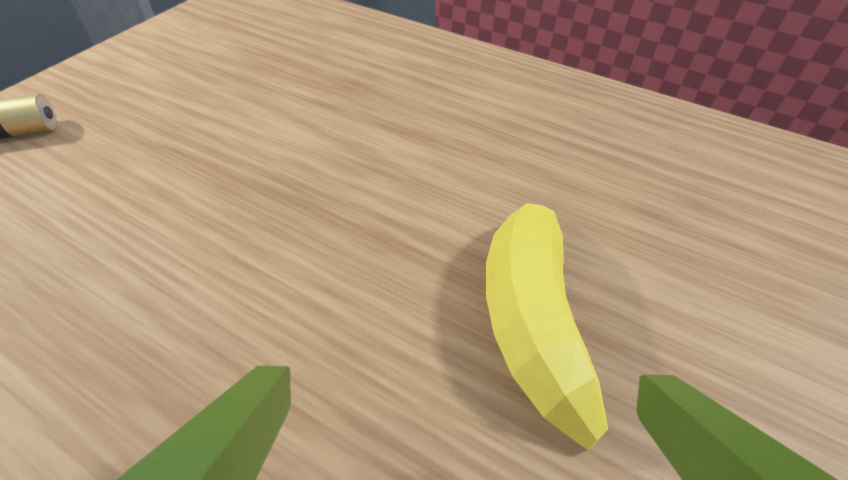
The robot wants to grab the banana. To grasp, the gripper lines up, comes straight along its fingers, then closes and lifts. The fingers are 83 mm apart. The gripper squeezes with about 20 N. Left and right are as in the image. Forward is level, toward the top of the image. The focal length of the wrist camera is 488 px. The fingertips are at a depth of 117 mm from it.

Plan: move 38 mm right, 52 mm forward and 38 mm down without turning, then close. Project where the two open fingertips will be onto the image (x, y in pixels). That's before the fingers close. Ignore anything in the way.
(438, 293) and (664, 298)

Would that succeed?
Yes.
